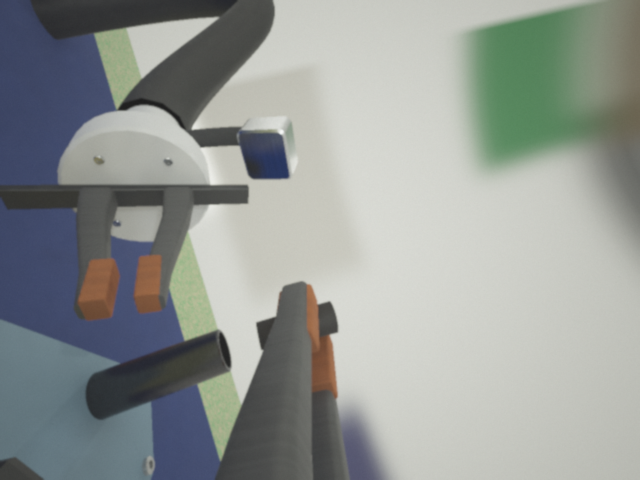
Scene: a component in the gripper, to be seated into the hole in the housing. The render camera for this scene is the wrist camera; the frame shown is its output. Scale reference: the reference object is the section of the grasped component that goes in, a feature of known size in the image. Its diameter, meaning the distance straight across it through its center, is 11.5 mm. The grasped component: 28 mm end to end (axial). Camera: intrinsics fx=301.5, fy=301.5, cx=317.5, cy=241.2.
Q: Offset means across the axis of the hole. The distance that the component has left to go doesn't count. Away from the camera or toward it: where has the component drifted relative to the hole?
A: Away from it
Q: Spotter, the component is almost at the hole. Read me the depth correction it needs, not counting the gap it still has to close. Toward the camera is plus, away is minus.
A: +2.3 mm
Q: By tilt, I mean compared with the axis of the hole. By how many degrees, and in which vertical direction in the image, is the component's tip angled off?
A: 5.6° up
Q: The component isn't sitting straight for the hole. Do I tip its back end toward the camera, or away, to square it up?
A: Toward
